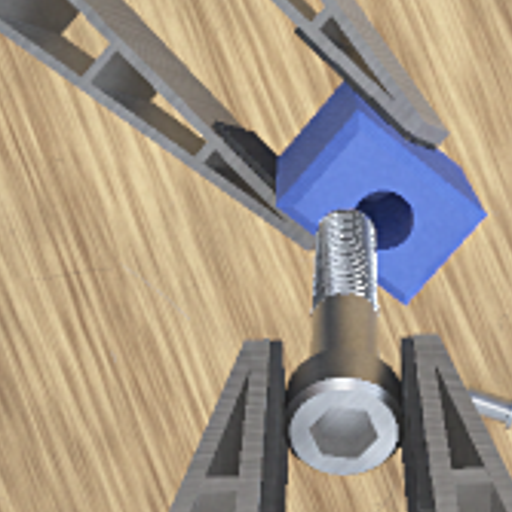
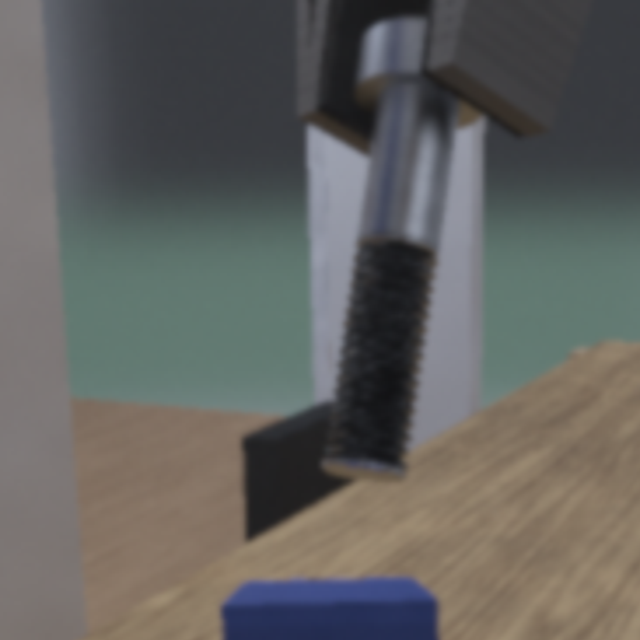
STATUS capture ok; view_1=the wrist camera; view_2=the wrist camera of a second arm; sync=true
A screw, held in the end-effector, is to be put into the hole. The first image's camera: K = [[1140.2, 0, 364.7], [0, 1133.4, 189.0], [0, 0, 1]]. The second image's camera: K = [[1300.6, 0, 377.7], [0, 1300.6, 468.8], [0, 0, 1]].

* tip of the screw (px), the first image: (345, 233)
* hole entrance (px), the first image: (383, 220)
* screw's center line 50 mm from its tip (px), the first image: (343, 421)
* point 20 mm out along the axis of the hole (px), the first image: (392, 258)
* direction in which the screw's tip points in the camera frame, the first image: [-0.01, -0.45, 0.89]
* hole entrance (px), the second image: (335, 579)
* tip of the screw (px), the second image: (364, 474)
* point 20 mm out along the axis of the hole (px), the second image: (331, 408)
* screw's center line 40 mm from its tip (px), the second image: (413, 141)
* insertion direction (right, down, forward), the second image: [0.02, 1.00, -0.08]
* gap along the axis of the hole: 11.7 mm
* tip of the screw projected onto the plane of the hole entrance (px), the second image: (366, 578)
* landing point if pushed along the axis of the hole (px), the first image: (342, 212)
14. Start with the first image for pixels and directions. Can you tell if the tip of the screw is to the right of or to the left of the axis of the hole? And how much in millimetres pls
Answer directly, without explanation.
left, 6.7 mm
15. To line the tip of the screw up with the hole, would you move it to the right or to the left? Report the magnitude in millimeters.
right, 6.7 mm
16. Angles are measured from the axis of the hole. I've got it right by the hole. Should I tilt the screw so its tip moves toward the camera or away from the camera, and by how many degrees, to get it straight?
Tip away from the camera, 9.7°
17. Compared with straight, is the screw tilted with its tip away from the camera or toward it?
It's tilted with its tip toward the camera.
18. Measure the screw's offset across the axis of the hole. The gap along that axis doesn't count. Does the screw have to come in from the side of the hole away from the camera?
No
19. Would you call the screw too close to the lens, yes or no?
Yes
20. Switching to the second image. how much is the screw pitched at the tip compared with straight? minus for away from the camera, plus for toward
+4.8°
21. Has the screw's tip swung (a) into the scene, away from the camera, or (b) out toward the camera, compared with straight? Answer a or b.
b
